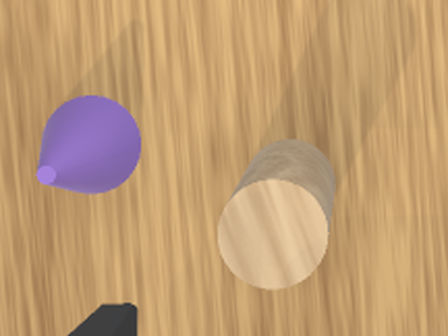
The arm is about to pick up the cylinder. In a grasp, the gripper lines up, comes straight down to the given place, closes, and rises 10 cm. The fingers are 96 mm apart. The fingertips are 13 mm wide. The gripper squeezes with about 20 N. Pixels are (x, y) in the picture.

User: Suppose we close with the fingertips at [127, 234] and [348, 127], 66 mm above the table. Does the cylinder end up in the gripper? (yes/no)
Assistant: no
